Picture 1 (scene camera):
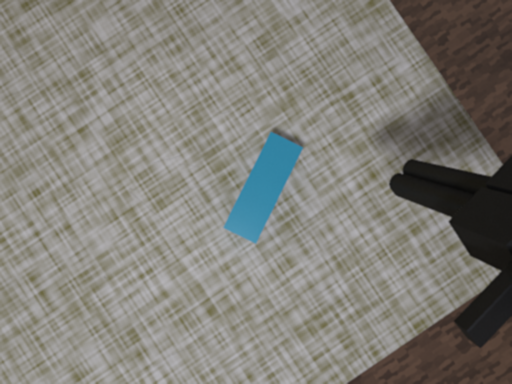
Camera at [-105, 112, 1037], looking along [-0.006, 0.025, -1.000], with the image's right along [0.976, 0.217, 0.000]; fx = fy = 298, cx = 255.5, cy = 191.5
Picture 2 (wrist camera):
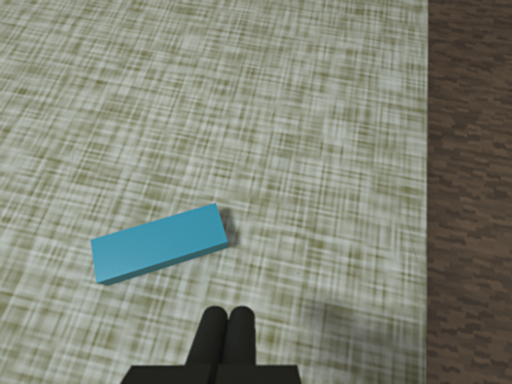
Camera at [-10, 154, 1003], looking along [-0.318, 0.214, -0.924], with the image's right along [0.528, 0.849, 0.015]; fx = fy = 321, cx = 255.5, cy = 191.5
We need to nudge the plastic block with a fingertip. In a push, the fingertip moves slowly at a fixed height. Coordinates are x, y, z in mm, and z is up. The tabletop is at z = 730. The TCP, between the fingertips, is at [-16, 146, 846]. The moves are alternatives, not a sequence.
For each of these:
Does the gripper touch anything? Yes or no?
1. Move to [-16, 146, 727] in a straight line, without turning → Yes
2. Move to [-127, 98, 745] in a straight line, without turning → Yes
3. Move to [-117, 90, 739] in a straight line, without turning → Yes
